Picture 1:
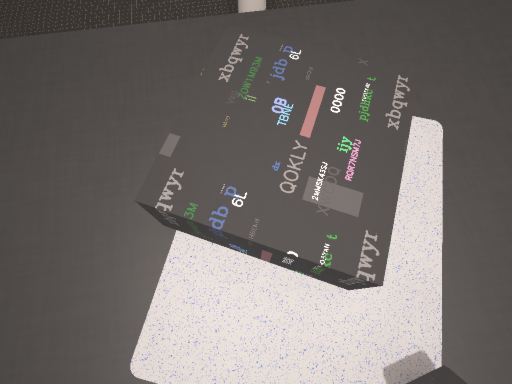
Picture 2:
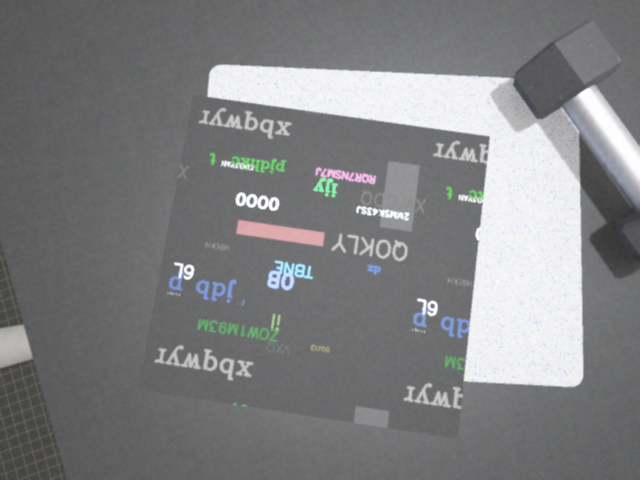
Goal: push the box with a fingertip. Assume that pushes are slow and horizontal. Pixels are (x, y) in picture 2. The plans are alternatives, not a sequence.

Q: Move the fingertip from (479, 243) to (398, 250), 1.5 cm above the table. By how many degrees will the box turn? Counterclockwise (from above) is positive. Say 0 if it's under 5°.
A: 0

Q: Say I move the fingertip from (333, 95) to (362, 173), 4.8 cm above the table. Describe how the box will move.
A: It slides, and turns clockwise by about 10° (seen from above).

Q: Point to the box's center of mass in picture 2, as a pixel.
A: (319, 261)

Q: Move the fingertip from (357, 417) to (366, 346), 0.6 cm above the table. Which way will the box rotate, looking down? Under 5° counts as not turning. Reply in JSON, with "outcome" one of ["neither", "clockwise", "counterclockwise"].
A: {"outcome": "counterclockwise"}

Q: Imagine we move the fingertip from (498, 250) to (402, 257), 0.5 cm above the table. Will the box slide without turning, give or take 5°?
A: Yes.

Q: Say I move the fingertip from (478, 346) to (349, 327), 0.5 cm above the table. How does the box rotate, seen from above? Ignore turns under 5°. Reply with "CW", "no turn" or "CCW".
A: CW

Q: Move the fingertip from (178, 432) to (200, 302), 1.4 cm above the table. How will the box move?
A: It slides, and turns clockwise by about 15° (seen from above).

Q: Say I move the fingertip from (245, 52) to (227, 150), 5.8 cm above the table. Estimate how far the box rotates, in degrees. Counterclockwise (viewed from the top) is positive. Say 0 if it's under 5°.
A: 10

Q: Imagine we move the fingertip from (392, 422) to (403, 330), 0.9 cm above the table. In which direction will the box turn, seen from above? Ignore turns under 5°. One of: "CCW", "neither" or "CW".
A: CCW

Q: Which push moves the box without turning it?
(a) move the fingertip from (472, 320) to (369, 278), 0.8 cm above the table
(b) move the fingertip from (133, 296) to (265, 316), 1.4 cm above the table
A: (a)

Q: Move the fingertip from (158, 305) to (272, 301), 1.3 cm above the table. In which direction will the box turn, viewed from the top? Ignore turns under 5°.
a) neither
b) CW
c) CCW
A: c

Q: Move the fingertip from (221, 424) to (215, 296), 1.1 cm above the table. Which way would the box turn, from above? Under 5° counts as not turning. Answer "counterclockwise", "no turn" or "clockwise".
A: clockwise
